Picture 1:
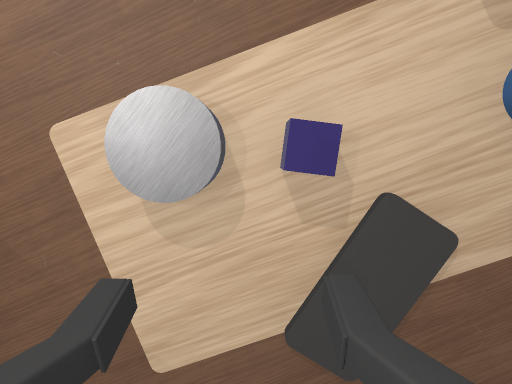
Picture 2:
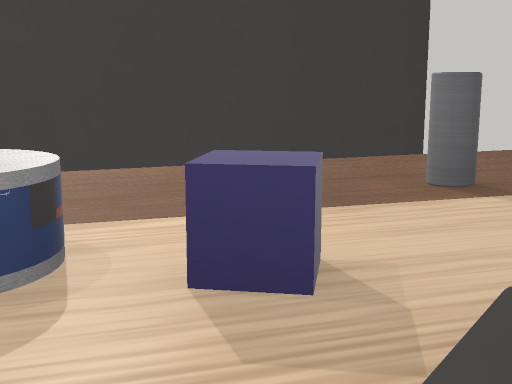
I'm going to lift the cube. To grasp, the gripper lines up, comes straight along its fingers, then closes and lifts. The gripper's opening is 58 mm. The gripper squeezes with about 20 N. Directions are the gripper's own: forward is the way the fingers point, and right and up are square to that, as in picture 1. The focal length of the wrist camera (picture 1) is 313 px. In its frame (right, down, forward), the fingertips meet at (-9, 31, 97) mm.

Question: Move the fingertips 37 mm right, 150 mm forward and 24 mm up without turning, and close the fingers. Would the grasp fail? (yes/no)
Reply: yes

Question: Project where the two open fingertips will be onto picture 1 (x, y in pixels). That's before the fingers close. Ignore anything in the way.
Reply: (254, 124) and (334, 122)

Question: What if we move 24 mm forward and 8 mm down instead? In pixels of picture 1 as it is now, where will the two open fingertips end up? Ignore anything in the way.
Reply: (160, 266) and (309, 264)

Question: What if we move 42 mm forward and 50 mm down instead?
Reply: (182, 317) and (299, 315)

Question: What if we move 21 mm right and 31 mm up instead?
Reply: (191, 199) and (405, 195)

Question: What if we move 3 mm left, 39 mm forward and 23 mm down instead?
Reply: (167, 274) and (295, 272)
